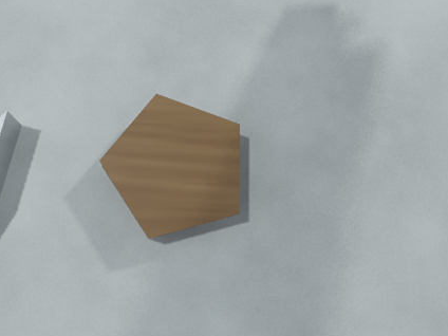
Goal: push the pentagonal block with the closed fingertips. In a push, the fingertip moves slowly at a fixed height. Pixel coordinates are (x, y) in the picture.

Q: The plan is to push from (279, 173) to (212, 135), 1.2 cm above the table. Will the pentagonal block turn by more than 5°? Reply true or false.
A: true
